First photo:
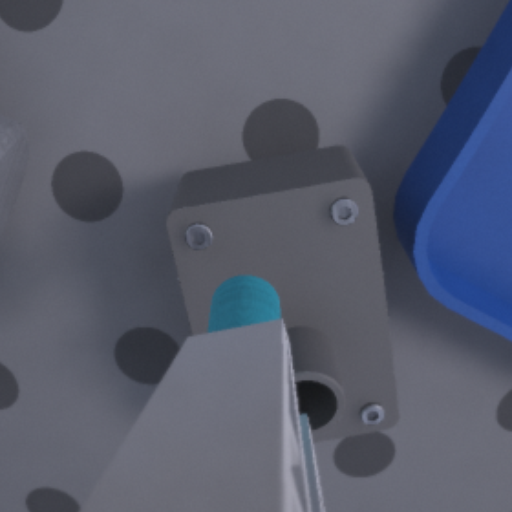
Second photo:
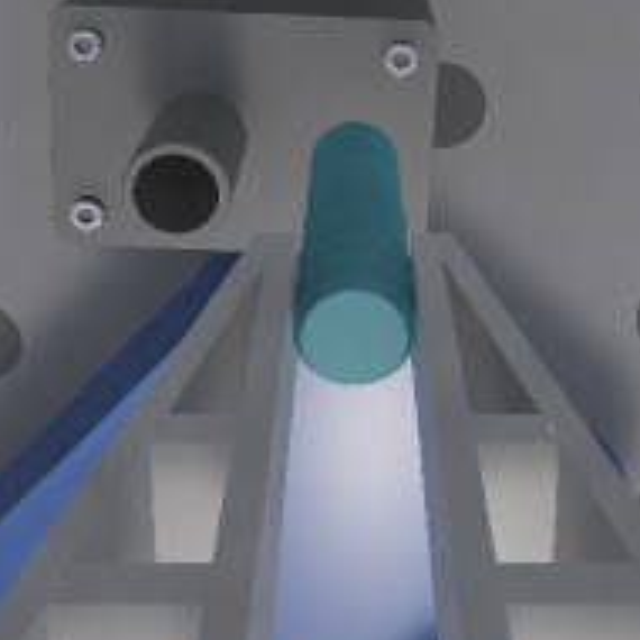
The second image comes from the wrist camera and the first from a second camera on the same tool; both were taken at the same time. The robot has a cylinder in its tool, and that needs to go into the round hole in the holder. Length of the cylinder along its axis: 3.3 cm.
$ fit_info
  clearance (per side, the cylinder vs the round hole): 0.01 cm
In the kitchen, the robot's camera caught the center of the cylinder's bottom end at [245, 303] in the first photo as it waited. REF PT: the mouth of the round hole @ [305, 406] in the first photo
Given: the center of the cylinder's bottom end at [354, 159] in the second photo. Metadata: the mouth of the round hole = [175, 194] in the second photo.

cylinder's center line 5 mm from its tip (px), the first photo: [245, 318]
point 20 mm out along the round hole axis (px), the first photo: [314, 482]
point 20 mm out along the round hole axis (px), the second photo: [135, 290]
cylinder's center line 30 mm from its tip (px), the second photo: [354, 312]
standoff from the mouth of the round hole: 1.1 mm
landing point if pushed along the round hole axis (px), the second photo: [354, 155]
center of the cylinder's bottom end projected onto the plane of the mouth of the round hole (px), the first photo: [245, 300]

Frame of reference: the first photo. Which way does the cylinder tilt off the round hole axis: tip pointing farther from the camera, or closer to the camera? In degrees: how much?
0°

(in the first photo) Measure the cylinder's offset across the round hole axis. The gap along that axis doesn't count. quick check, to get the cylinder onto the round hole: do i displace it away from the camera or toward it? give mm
away from the camera, 21.4 mm

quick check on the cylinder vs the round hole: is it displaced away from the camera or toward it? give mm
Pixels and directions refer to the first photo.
toward the camera, 21.4 mm

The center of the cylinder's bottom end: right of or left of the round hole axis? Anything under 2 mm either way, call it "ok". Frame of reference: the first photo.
left

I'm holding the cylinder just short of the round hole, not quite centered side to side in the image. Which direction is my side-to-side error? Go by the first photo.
Leftward.
